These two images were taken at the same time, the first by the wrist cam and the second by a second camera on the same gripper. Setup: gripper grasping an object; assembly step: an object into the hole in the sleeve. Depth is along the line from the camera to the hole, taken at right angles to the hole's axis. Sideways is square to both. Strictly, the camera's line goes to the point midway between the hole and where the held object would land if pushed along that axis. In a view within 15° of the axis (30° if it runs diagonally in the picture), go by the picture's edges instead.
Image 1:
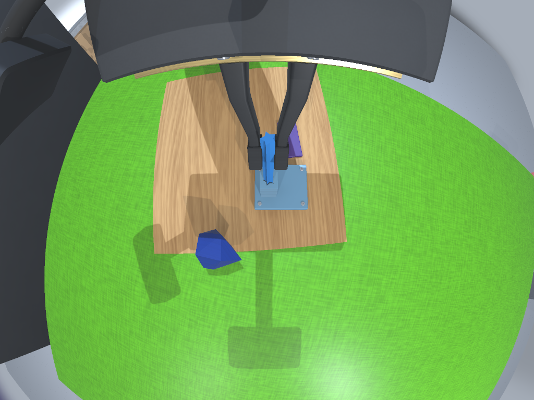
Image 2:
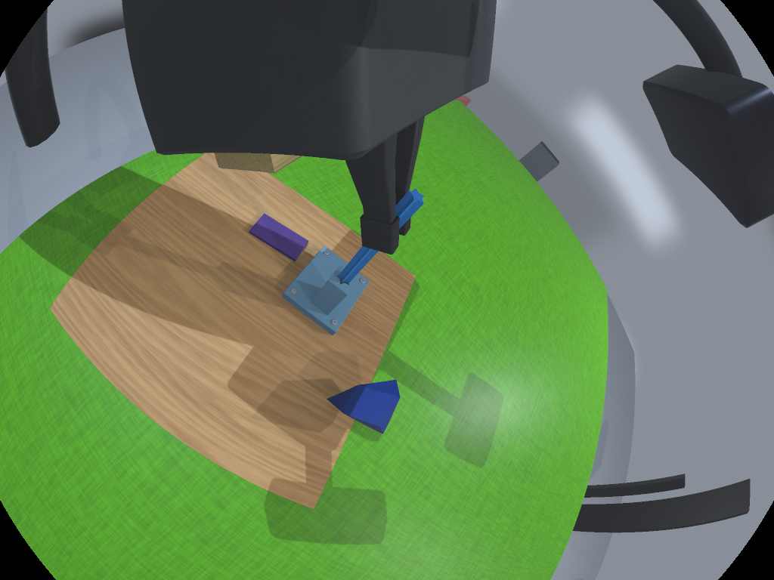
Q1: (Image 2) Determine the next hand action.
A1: It's lined up and straight, so push it straight in.
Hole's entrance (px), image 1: (268, 180)
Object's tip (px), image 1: (268, 179)
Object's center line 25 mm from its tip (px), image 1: (268, 171)
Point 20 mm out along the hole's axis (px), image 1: (268, 173)
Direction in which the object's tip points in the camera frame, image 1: [0.00, 0.15, 0.99]
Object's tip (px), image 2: (344, 277)
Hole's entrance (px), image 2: (344, 278)
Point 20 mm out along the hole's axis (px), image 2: (356, 264)
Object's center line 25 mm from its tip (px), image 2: (360, 259)
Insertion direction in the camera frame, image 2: [-0.48, 0.39, 0.78]
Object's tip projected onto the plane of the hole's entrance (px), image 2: (344, 278)
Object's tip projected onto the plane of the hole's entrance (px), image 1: (268, 180)
